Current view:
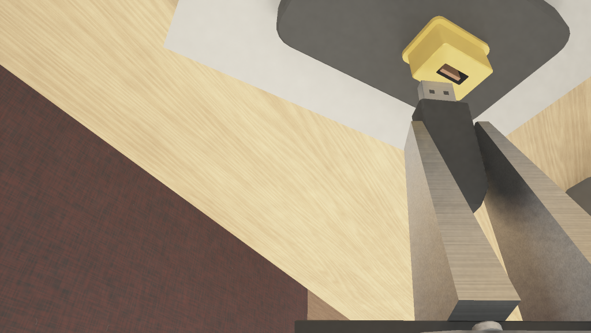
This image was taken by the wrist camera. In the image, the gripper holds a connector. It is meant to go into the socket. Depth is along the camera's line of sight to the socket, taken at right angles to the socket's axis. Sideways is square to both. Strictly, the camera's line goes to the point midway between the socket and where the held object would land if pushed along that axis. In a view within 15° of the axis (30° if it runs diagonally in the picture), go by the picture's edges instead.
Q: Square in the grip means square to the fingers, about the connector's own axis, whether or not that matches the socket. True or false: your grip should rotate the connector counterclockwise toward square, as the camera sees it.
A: True
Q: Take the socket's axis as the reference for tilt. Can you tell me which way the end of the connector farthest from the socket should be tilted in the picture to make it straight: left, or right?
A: Right
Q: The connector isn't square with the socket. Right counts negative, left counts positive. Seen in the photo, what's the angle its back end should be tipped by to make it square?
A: -4°
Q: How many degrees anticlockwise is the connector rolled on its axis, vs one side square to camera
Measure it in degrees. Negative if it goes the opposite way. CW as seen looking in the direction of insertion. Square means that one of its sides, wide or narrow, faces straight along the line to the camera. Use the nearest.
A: -28
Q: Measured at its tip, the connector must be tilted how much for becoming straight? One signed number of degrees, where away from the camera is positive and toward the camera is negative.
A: +4°
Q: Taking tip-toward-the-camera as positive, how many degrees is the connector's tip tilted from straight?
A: 4 degrees
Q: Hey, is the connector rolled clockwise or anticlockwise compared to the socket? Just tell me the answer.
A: anticlockwise
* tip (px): (434, 85)
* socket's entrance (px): (452, 74)
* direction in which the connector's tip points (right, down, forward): [0.05, -0.83, 0.55]
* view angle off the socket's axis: 42°
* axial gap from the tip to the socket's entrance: 6 mm
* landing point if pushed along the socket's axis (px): (431, 75)
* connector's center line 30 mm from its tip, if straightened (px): (451, 144)
